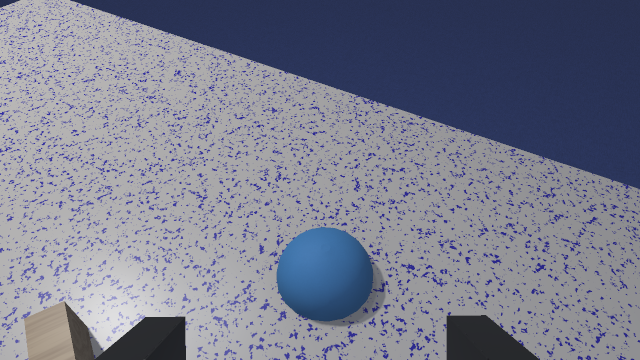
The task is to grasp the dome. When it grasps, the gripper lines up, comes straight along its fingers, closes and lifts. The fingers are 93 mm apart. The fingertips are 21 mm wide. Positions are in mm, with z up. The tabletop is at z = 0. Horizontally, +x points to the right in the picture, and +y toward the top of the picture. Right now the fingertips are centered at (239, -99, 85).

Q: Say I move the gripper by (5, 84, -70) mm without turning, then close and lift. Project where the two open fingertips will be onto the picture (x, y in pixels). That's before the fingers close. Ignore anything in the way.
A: (250, 257) and (400, 257)

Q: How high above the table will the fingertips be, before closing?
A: 15 mm

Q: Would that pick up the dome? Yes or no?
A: Yes
